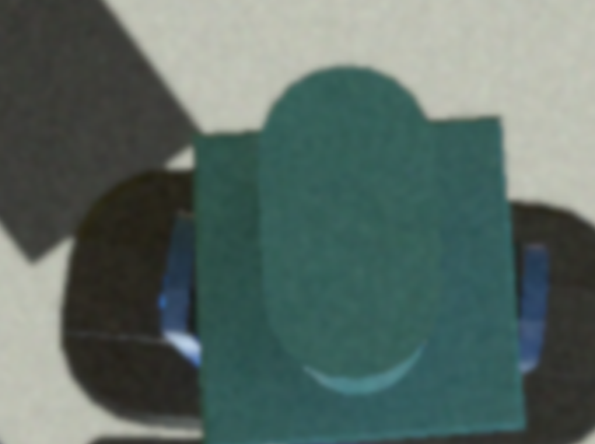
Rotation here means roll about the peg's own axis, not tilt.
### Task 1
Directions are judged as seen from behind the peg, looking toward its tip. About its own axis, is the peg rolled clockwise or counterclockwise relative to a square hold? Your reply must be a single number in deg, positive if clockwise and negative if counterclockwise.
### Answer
9
